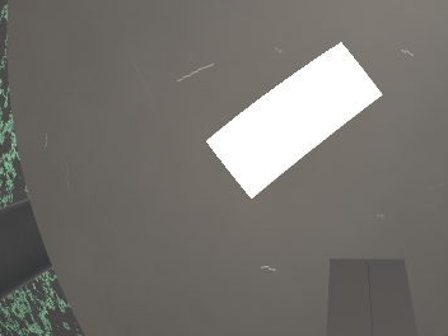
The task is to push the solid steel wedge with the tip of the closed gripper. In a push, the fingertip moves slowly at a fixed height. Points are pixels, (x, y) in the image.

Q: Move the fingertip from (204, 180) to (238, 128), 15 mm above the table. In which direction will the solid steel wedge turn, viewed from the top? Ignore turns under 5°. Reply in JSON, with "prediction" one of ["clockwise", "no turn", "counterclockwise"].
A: {"prediction": "clockwise"}
